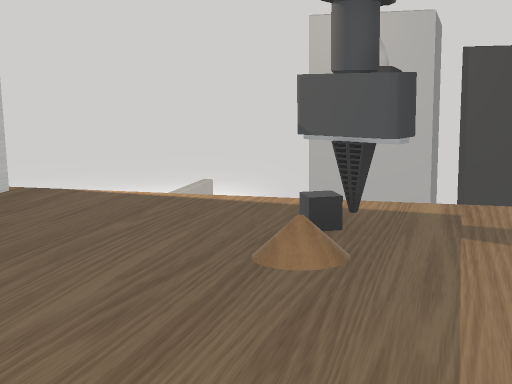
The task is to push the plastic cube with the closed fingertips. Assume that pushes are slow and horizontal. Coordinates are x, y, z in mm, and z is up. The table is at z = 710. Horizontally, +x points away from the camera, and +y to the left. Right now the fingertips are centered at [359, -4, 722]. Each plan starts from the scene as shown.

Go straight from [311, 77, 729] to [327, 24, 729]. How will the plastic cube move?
It slides, and turns counterclockwise by about 45° (seen from above).

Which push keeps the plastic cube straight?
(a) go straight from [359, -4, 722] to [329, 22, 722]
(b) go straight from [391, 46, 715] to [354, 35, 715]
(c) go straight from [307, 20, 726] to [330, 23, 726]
(b)

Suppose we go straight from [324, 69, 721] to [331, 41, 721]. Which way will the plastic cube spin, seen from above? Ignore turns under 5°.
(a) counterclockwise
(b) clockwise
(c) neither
a

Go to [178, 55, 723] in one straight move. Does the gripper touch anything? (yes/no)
yes

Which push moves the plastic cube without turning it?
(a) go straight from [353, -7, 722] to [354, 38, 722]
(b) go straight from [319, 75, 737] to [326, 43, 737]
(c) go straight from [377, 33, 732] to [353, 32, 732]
(c)

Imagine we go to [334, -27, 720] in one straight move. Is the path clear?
Yes
